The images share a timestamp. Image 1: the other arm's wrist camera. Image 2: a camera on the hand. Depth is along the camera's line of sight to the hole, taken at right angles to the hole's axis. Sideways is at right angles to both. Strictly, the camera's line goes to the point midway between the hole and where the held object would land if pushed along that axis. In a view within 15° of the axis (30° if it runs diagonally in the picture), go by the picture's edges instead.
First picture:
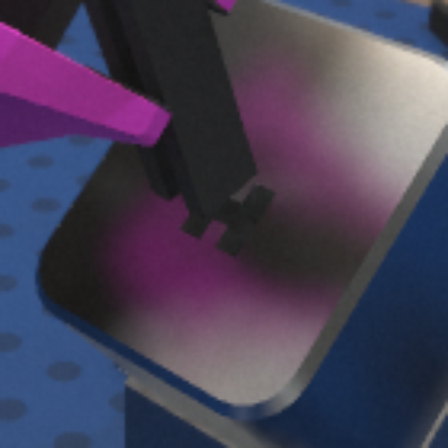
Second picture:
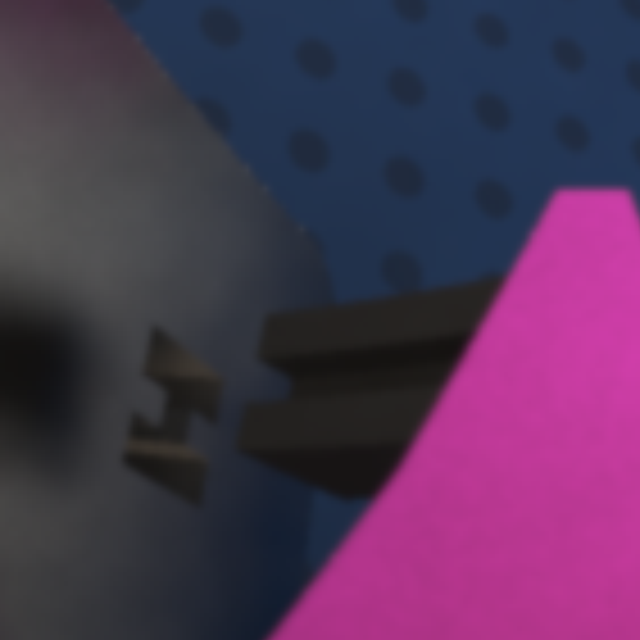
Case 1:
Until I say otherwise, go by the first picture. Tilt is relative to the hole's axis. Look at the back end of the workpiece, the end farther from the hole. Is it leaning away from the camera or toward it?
Away
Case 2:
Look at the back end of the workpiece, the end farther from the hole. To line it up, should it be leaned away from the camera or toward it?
Toward it
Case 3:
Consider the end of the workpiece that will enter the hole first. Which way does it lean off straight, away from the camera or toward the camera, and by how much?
Toward the camera, 6.9°
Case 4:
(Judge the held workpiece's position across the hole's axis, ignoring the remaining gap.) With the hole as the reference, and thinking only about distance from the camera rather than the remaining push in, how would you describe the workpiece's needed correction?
Further from the camera
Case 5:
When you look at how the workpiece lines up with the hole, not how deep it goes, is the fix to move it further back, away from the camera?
Yes
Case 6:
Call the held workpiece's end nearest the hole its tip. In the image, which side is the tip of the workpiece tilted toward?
Left
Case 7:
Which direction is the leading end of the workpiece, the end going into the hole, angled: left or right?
left
